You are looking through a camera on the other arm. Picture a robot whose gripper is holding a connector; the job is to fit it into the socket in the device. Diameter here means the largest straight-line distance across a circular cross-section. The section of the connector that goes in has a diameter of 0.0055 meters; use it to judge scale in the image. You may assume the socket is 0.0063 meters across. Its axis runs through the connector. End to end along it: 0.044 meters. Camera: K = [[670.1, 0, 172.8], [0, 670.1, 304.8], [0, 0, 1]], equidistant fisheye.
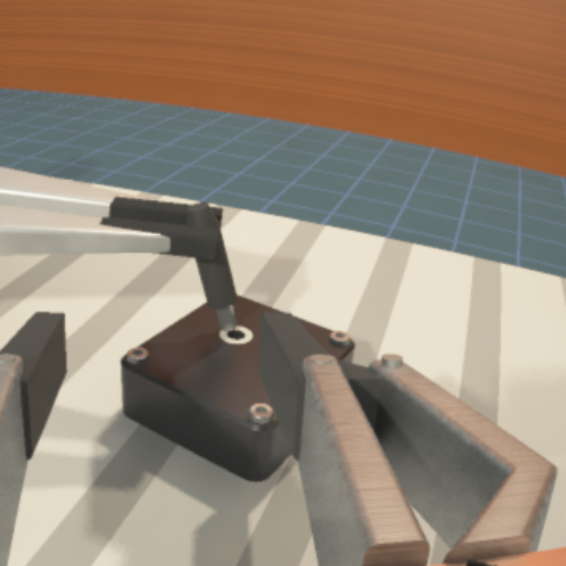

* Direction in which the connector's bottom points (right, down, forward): [0.25, 0.84, 0.48]

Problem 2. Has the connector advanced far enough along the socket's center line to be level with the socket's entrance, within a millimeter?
Yes
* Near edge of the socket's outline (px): (235, 340)

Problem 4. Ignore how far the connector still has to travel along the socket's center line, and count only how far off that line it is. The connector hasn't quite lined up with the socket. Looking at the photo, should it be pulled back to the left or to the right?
It should be pulled back to the right.

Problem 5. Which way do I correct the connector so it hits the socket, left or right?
right
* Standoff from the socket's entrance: 0.7 mm
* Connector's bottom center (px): (229, 328)
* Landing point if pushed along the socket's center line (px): (229, 330)
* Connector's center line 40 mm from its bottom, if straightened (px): (236, 216)

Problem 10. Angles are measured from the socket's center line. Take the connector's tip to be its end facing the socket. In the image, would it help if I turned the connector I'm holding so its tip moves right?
No

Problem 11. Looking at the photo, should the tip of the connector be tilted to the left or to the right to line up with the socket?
To the left.
